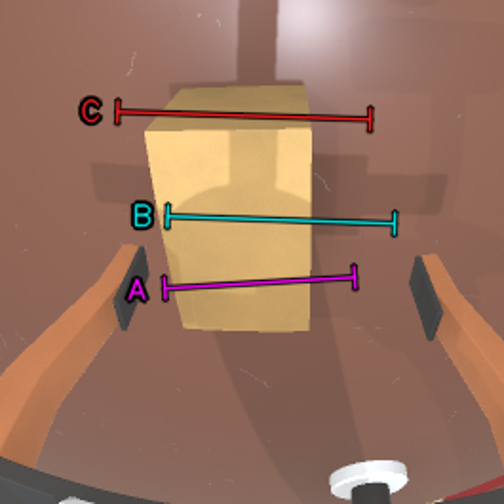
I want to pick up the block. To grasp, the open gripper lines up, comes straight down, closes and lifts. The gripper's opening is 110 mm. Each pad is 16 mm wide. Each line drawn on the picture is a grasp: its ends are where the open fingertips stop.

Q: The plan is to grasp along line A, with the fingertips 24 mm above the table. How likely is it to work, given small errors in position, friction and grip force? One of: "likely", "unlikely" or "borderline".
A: likely
